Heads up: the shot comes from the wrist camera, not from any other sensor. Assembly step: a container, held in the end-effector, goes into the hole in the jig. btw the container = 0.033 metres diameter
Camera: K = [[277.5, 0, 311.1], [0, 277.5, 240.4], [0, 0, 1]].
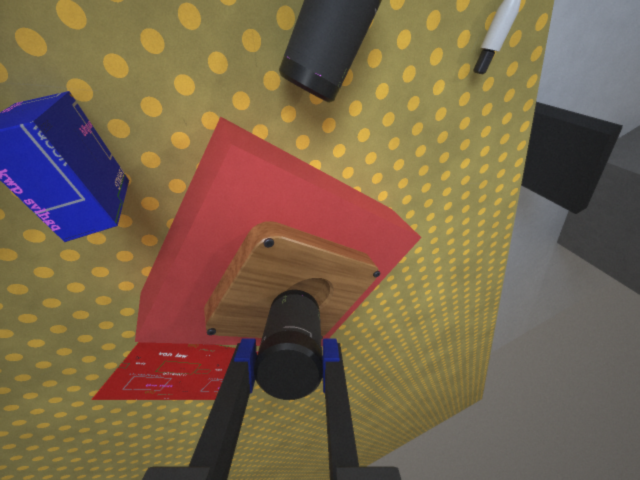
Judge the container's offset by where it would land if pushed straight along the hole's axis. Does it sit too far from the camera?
No.
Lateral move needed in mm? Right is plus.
10 mm
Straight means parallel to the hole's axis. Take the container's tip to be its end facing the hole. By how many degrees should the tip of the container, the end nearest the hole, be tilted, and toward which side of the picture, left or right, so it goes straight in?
13° to the left
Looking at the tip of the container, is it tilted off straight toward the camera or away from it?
Away
